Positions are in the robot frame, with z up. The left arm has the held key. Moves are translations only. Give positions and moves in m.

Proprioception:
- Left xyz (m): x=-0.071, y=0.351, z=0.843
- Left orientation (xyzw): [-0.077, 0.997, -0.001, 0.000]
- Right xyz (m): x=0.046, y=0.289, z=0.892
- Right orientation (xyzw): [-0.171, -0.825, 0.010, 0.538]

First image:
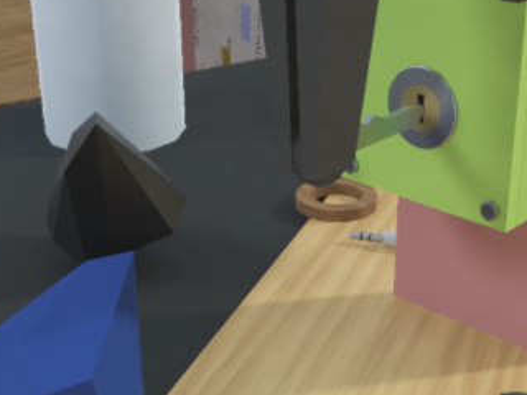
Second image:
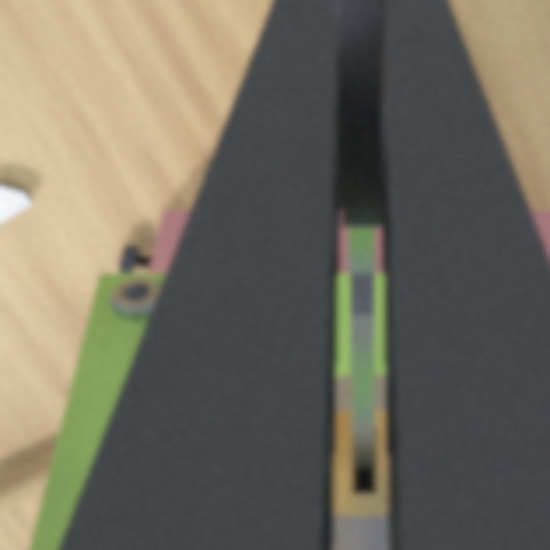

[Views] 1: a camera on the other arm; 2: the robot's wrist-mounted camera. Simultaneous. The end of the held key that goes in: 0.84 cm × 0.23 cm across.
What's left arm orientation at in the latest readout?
[-0.077, 0.997, -0.001, 0.000]
